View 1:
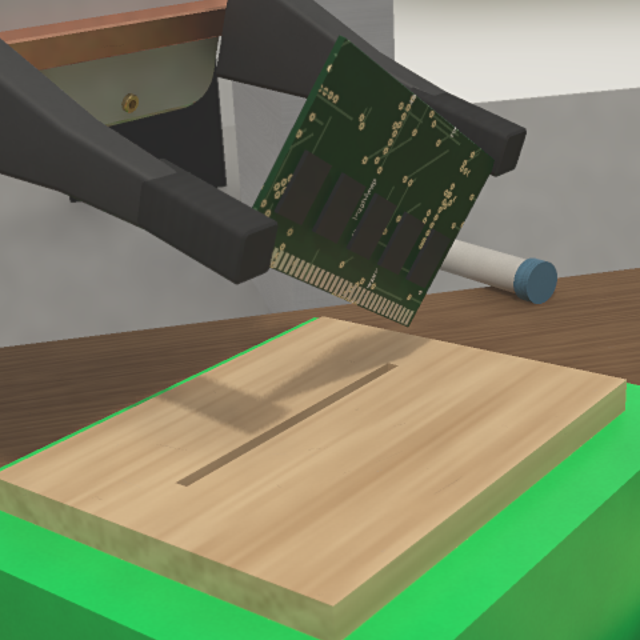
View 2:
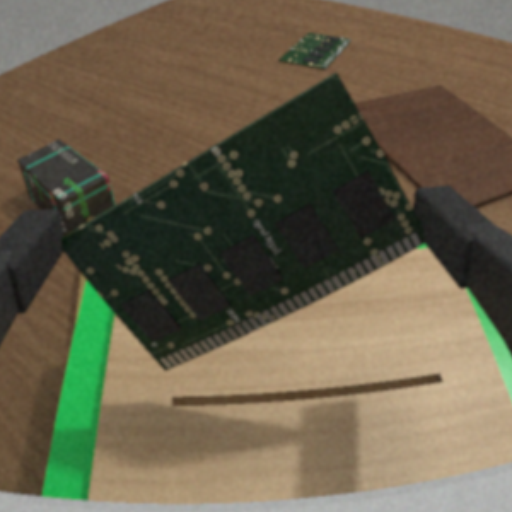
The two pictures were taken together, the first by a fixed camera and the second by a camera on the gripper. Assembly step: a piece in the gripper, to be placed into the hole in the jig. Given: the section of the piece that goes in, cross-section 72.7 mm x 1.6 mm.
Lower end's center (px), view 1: [330, 293]
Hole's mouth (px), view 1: [297, 418]
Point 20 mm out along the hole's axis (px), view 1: [292, 333]
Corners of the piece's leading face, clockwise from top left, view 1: [235, 251], [400, 323], [405, 326], [240, 255]
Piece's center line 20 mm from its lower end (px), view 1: [374, 208]
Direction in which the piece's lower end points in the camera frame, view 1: [-0.46, 0.88, 0.13]
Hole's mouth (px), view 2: [310, 394]
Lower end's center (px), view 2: [289, 313]
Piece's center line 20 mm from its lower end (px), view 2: [244, 250]
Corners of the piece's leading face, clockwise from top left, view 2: [170, 365], [422, 241], [424, 244], [169, 369]
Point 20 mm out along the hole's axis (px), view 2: [315, 352]
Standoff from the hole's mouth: 28.3 mm
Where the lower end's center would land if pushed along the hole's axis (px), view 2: [286, 376]
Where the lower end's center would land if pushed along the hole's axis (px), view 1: [336, 415]
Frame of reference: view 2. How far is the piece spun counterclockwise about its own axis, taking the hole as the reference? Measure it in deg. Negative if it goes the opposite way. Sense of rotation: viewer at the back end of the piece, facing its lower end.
0.0
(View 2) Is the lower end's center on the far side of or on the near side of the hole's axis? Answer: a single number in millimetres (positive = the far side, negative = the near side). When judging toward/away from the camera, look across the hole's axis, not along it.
5.1
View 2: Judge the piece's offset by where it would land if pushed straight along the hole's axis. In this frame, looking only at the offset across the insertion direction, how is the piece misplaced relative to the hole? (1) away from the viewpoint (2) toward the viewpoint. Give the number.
1
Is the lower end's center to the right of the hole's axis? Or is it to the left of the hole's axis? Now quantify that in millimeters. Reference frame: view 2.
6.9 mm left
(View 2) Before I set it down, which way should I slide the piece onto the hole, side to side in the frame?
Right
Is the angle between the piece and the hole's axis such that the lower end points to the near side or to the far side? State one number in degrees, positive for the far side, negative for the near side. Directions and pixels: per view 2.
-11.5
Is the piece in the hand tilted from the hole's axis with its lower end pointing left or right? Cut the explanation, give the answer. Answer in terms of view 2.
Right
